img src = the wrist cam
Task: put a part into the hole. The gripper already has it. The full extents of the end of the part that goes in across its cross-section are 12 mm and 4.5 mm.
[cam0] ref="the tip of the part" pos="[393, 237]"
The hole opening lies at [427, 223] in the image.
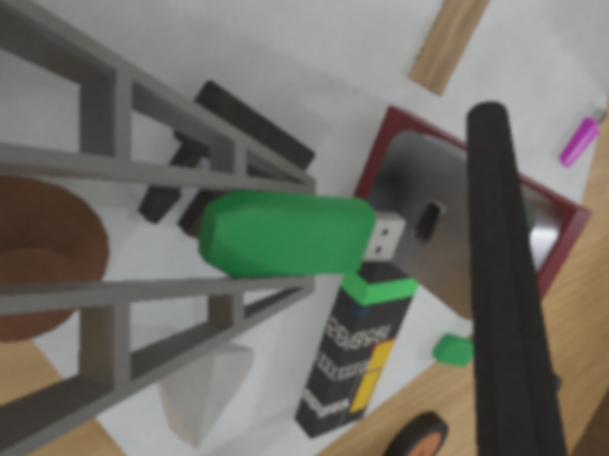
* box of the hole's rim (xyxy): [414, 200, 442, 245]
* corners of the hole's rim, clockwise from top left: [430, 200], [442, 208], [425, 245], [414, 237]
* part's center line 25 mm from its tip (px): [312, 235]
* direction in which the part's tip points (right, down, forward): [0.73, -0.01, 0.68]
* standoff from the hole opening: 21 mm
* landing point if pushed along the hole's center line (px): [439, 238]

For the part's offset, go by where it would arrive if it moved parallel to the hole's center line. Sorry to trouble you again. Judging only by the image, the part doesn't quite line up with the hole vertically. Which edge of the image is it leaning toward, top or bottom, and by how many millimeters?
Bottom, 4 mm

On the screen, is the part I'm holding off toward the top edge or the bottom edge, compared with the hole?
bottom

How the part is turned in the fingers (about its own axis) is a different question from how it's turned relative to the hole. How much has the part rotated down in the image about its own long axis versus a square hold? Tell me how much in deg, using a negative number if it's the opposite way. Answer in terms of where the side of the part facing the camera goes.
+30

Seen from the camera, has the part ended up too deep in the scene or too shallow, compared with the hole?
Too shallow

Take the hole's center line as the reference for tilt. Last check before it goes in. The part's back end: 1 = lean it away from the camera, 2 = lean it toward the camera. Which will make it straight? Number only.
2
